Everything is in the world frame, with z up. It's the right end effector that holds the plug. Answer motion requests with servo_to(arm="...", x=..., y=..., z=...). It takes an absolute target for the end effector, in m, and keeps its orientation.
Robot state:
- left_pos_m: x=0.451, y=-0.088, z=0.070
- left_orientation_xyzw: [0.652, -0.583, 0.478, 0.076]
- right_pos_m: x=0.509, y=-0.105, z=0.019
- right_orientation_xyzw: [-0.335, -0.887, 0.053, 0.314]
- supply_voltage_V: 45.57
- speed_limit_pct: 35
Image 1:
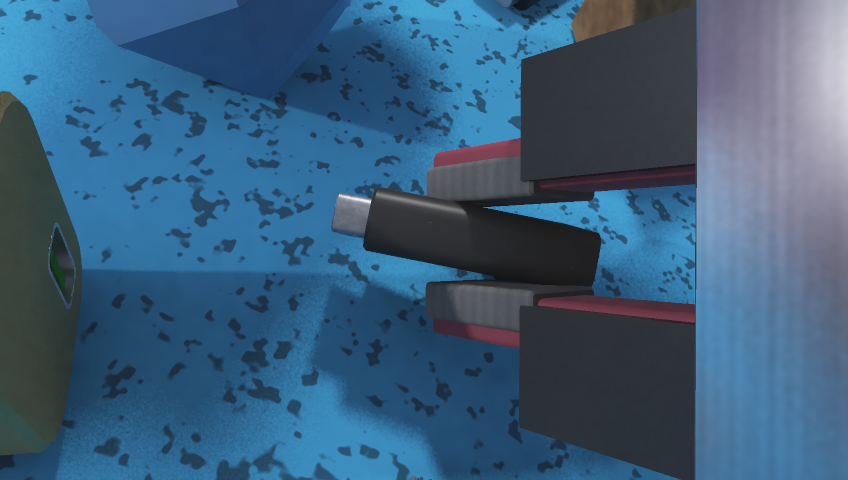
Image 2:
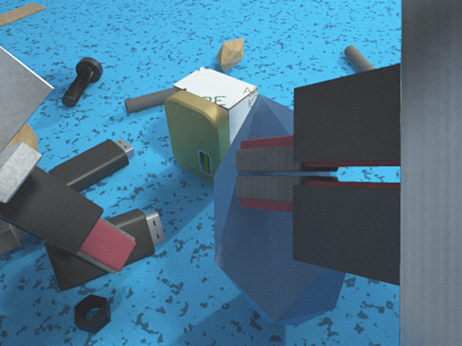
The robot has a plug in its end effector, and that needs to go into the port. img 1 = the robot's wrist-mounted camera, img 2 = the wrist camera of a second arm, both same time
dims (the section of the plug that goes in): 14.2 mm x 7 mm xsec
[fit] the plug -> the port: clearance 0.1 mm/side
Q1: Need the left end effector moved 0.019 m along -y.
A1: servo_to(arm="left", x=0.451, y=-0.107, z=0.070)
